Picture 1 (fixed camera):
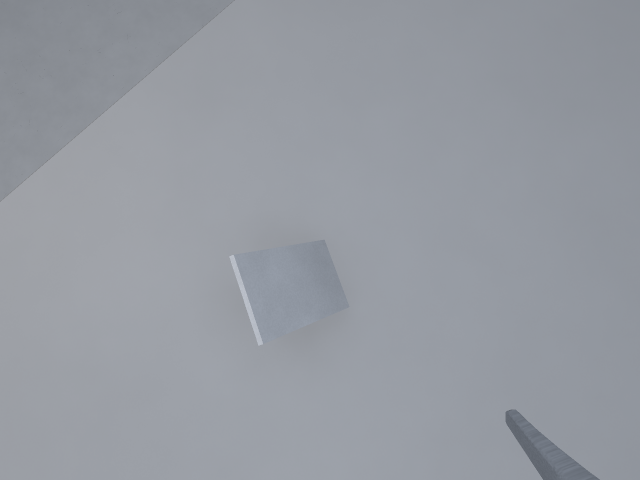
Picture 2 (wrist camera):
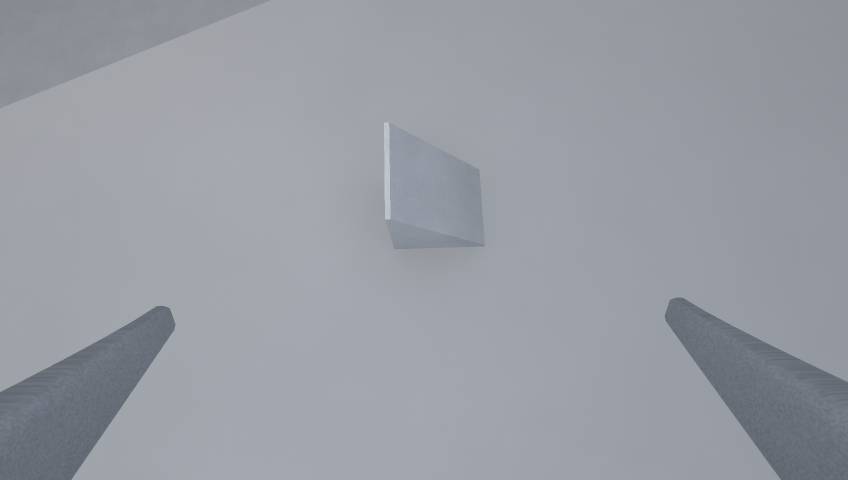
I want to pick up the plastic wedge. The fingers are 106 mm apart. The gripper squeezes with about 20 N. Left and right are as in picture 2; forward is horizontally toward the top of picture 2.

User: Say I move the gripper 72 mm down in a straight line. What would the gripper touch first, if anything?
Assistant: Nothing
